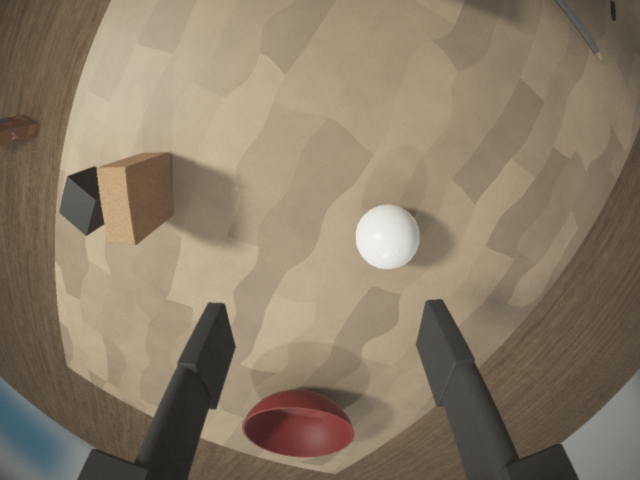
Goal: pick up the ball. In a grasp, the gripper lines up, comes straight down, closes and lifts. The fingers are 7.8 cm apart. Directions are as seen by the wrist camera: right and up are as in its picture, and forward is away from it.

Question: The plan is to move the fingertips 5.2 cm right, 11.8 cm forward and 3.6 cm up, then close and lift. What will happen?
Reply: It's held firmly, and lifts cleanly.

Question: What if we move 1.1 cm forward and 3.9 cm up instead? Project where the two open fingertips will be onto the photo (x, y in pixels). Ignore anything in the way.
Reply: (236, 233) and (414, 231)

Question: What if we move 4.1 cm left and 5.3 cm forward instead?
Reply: (194, 298) and (321, 300)

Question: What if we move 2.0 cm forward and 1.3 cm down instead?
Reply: (244, 339) and (404, 337)

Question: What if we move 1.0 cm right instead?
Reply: (255, 327) and (442, 322)

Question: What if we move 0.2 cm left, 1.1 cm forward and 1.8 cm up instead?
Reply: (232, 281) and (409, 279)

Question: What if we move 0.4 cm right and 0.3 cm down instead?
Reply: (240, 333) and (428, 330)

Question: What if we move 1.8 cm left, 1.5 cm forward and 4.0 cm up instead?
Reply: (201, 230) and (371, 227)

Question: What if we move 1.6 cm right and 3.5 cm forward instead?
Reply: (280, 308) and (426, 304)
